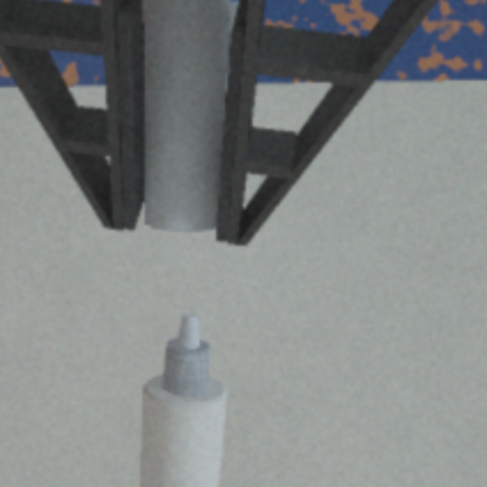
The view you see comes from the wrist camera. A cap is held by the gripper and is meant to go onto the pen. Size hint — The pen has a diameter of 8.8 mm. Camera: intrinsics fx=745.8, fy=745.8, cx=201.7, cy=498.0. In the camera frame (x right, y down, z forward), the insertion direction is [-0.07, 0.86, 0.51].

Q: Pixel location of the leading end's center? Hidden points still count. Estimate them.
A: (182, 225)
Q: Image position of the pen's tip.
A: (190, 315)
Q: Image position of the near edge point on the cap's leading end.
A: (181, 232)
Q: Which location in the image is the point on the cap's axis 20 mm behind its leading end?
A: (185, 86)
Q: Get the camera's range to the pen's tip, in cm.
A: 13.7 cm
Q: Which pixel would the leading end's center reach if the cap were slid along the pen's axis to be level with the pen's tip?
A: (177, 320)
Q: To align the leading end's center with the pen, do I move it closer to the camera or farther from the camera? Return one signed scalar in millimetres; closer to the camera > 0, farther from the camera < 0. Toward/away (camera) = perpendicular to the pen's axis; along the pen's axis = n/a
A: -3.7
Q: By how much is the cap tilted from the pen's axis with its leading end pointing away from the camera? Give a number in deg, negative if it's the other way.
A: -2
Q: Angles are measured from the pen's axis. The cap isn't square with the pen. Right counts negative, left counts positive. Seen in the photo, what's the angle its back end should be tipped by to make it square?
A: -2°
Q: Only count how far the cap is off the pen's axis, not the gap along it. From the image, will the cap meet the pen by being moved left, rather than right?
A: No
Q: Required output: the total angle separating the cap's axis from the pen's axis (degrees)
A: 3
